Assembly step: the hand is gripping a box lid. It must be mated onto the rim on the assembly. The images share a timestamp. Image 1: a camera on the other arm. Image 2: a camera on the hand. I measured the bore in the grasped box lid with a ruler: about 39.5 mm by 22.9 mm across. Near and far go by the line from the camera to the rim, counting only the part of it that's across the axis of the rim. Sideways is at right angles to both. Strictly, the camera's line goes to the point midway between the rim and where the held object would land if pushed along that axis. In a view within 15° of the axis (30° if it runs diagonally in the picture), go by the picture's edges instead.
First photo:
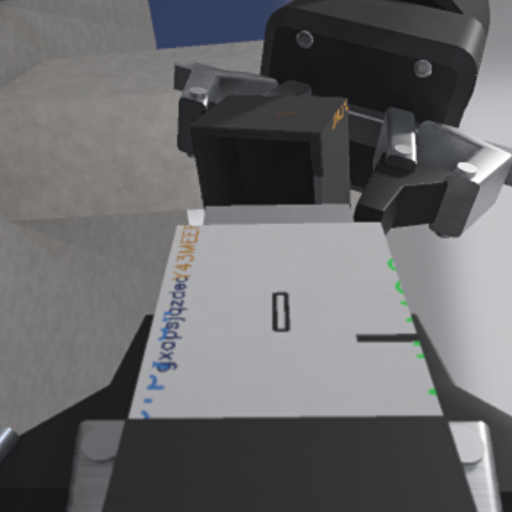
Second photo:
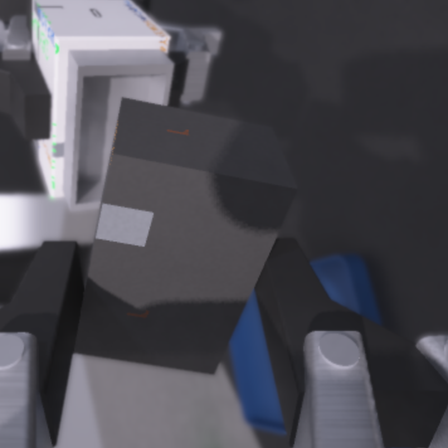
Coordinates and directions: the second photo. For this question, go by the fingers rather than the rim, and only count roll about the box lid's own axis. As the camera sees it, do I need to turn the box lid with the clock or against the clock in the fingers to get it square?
against

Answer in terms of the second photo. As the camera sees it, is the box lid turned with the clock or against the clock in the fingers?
with

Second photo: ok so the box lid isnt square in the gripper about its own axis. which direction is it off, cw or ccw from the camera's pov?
cw

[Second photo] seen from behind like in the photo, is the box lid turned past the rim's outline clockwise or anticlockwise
clockwise

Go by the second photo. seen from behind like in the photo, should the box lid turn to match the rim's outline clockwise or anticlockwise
anticlockwise

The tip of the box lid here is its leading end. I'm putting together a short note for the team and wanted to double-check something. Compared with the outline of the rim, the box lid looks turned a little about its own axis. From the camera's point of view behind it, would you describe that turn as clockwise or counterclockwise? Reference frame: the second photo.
Clockwise

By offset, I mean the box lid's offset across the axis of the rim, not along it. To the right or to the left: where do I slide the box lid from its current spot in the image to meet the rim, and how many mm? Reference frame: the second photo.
To the left, 2 mm

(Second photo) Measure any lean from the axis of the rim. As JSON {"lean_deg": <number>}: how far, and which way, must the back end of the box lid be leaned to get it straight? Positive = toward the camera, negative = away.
{"lean_deg": -11.9}

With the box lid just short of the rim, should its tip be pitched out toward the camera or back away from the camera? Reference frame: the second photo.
Out toward the camera

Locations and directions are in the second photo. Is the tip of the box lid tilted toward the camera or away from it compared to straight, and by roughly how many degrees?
Away from the camera, 11.9°

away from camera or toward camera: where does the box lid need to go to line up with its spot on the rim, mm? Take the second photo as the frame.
toward camera, 2 mm

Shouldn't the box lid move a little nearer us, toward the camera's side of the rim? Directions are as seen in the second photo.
Yes

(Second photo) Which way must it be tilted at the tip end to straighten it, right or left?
left

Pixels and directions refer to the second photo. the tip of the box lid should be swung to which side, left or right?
left
